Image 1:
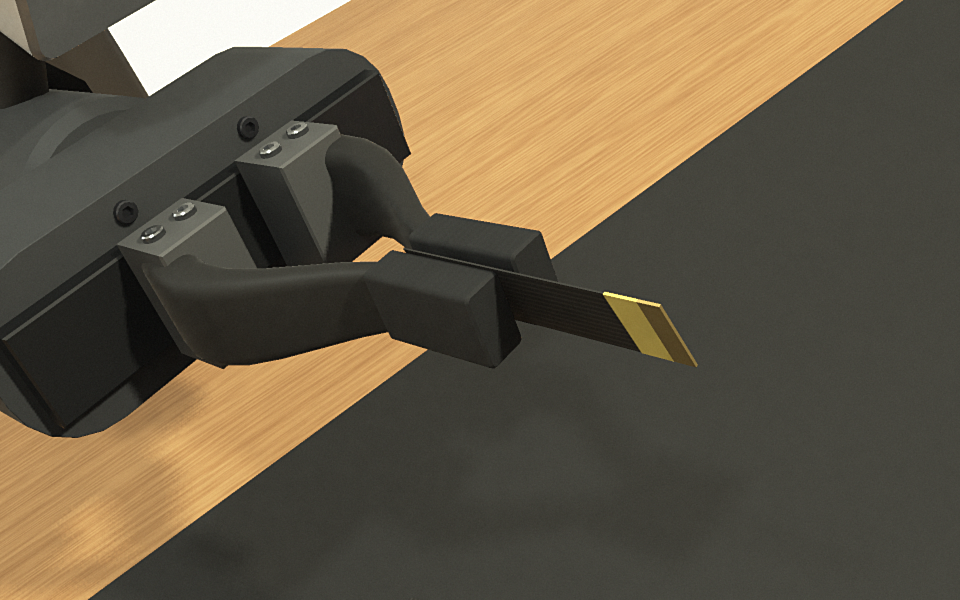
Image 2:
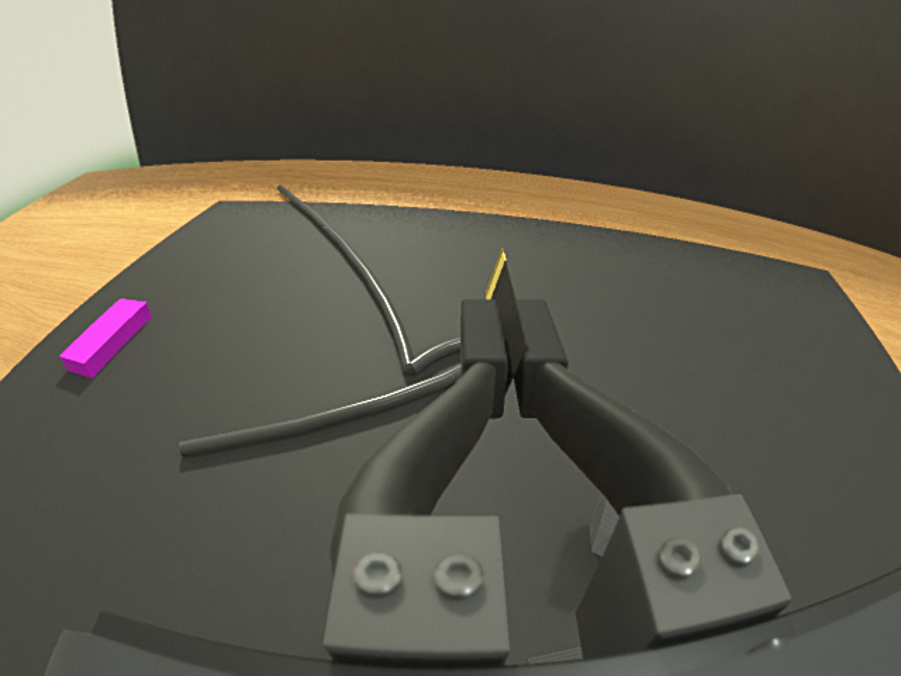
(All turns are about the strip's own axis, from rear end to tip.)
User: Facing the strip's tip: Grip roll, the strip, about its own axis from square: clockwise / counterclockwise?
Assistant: Counterclockwise
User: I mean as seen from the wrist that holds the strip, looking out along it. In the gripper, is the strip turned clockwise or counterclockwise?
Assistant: Clockwise
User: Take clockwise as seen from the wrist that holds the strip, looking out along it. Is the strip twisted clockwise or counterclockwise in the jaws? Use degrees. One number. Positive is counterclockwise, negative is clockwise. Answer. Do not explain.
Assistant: -16.1
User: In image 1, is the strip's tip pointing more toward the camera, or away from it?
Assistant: Toward
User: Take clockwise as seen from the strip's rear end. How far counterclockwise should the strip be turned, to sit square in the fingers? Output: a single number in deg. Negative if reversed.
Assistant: 16.1
